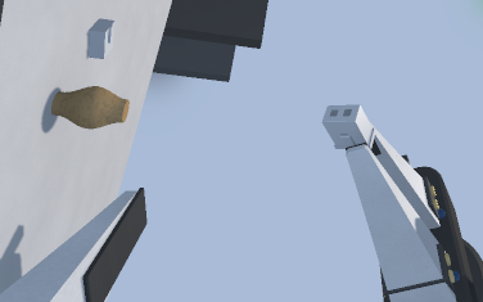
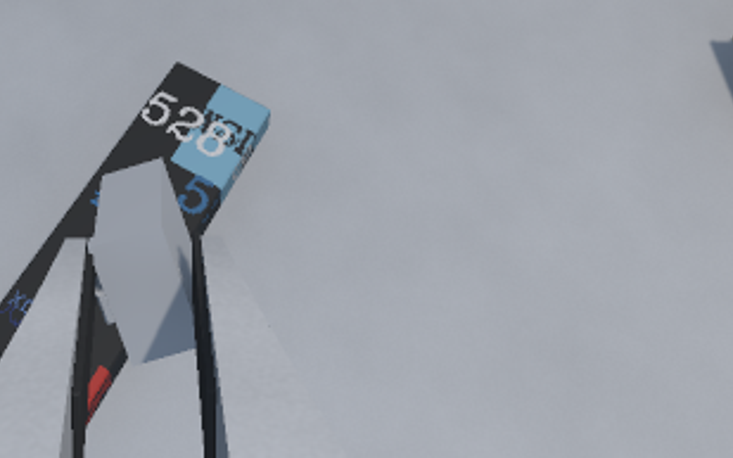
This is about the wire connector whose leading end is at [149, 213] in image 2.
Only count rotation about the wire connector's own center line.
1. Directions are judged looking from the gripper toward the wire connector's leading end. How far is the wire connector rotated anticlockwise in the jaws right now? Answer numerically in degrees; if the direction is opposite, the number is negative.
18

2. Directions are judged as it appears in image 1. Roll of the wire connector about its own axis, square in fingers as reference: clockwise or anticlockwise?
clockwise

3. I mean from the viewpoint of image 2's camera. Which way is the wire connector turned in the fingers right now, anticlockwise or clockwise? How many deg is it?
anticlockwise, 18°

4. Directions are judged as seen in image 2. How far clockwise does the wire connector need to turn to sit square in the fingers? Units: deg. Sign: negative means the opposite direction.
18

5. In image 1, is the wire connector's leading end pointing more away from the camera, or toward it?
toward
